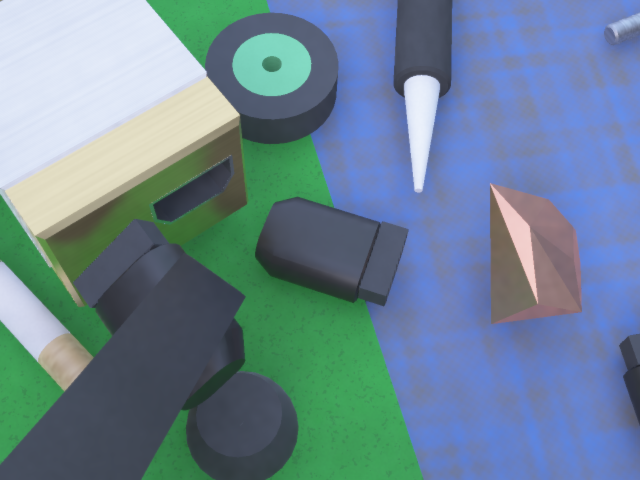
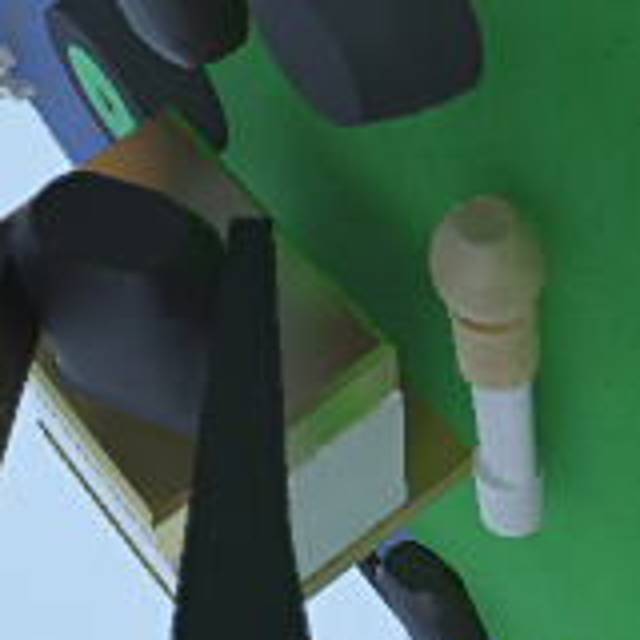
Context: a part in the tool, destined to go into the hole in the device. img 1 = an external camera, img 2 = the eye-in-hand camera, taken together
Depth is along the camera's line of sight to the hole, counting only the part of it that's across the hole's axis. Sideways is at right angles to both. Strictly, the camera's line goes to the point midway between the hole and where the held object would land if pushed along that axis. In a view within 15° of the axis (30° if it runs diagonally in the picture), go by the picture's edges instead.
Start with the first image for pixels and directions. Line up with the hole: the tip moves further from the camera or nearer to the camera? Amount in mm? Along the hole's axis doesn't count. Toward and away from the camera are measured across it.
10.9 mm further
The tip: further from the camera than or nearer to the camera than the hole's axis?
nearer
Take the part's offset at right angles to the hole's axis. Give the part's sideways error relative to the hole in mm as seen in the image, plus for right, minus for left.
-23.8 mm
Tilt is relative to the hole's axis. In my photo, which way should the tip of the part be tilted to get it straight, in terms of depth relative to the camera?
Away from the camera
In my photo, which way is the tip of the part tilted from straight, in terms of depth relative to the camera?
Toward the camera
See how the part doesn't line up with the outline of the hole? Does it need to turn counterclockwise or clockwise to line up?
clockwise
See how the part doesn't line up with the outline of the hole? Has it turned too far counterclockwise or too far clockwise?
counterclockwise
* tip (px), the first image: (119, 252)
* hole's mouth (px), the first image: (194, 193)
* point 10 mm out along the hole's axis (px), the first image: (215, 221)
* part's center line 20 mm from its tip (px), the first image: (164, 315)
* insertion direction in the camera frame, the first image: [-0.60, -0.72, 0.34]
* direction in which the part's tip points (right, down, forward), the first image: [-0.60, -0.73, 0.31]
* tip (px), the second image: (156, 378)
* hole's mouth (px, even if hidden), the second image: (105, 251)
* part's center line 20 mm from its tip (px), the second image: (134, 308)
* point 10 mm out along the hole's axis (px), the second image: (92, 217)
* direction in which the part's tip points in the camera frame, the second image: [0.00, 0.53, 0.85]
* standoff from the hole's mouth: 6.7 mm
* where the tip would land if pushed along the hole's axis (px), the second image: (164, 397)
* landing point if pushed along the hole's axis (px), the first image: (104, 232)
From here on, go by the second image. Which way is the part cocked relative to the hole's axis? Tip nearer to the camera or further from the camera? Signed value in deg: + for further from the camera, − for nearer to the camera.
-1
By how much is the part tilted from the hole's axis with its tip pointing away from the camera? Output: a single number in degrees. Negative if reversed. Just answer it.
-1
